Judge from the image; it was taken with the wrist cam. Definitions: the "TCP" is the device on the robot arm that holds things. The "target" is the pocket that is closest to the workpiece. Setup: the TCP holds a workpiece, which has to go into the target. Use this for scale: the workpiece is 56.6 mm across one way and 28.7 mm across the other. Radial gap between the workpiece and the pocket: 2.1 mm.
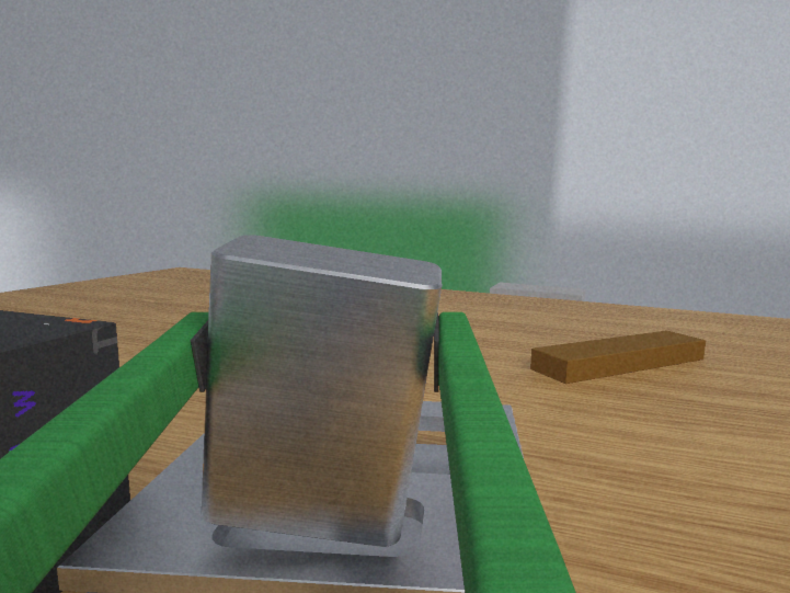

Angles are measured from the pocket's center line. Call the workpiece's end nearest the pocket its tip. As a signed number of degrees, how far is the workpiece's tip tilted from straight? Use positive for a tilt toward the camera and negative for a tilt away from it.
-7°

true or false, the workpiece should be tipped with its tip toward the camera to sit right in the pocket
true

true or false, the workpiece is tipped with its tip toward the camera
false

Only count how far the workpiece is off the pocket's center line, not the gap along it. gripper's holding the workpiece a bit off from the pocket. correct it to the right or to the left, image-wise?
to the right

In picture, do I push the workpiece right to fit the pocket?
Yes

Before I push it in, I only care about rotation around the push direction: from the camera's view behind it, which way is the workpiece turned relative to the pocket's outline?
Counterclockwise

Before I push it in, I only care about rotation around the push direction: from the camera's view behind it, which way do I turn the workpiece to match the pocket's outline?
Clockwise

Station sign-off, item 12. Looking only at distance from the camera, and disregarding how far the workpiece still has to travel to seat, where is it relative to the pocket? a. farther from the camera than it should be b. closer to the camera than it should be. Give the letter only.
b

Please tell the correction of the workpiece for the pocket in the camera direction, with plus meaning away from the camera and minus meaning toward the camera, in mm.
+2 mm

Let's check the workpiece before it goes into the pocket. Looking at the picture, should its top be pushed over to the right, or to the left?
Left

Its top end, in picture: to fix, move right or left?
left

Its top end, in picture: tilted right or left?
right
